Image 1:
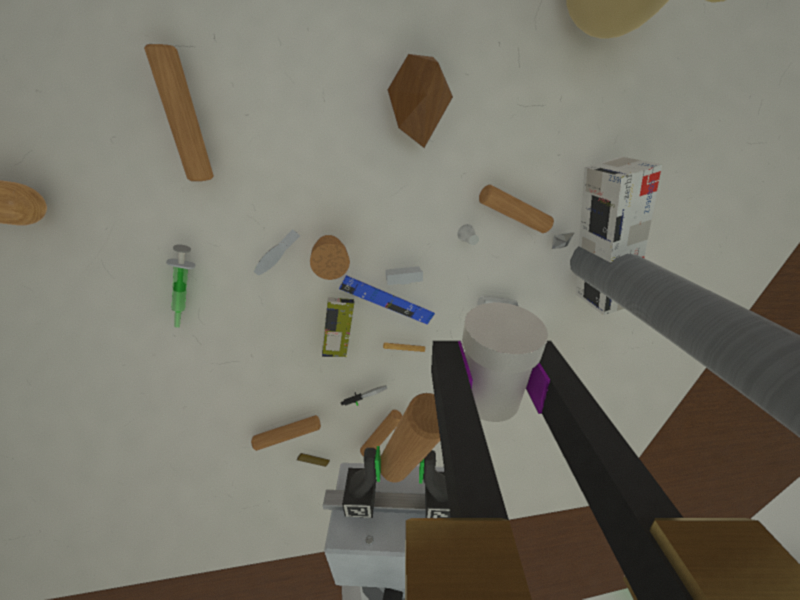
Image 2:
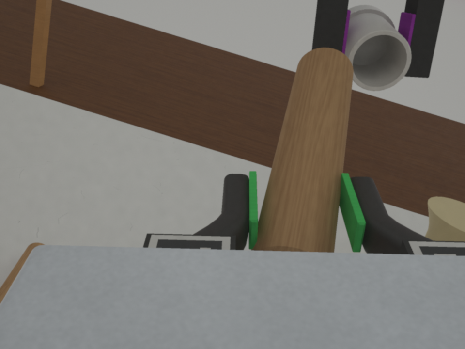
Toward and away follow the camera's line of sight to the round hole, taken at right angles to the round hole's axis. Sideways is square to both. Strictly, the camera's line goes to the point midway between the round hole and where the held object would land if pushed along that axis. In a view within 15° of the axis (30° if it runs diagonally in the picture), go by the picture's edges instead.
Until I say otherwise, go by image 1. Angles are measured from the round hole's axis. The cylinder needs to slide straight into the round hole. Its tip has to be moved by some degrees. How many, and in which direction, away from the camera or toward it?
12 degrees, away from the camera.
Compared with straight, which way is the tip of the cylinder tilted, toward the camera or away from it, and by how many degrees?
Toward the camera, 12°
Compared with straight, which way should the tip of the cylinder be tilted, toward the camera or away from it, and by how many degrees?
Away from the camera, 12°
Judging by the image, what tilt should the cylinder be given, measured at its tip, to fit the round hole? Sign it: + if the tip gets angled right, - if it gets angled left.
-15°
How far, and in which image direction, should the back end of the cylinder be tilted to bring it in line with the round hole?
15° to the right
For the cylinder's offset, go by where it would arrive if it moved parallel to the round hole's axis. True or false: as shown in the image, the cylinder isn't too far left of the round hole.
False
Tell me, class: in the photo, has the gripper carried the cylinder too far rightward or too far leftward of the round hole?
It has carried it too far leftward.
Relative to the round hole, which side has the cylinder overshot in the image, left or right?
Left
